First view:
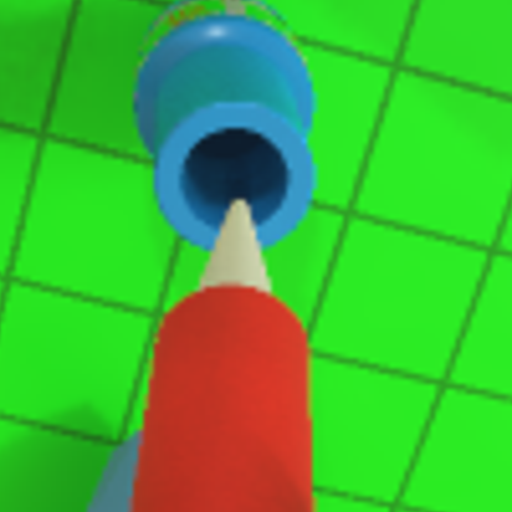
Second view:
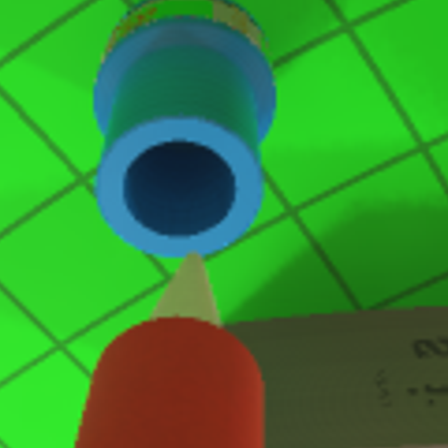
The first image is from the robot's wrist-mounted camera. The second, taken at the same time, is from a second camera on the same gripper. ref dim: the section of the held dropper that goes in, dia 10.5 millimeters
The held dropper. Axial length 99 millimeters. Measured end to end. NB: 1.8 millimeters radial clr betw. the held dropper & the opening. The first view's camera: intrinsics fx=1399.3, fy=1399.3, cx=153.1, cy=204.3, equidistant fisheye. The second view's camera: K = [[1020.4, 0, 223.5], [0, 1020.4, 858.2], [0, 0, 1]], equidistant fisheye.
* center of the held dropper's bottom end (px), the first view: (239, 208)

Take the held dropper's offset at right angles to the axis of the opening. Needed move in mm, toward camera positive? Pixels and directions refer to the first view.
-2.4 mm
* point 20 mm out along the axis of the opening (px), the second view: (175, 261)
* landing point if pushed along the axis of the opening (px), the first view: (232, 162)
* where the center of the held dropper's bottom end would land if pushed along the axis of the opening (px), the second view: (194, 198)
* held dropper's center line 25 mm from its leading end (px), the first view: (233, 315)
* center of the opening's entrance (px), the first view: (234, 180)
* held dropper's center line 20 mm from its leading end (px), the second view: (183, 333)
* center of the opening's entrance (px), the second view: (179, 189)
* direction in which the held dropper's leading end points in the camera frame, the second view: [0.02, -0.82, 0.57]
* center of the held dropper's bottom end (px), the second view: (193, 260)

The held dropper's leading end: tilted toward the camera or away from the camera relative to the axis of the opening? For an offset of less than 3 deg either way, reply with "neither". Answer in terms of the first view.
toward
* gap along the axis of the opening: 17.4 mm
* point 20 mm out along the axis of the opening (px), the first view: (241, 235)

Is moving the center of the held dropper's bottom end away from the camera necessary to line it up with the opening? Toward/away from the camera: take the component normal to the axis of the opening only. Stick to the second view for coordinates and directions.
no
